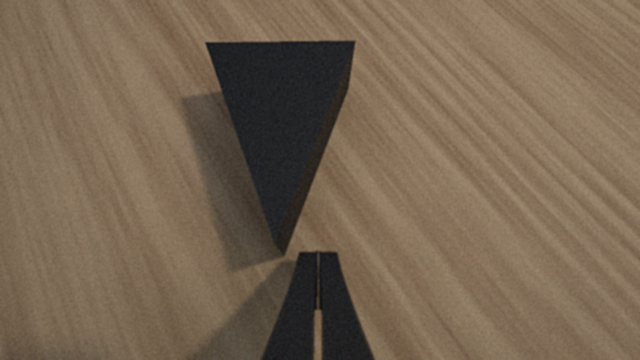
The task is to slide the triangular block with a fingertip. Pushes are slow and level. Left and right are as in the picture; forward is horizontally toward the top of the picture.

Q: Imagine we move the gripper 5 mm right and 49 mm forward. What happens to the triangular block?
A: It slides along with almost no turn.
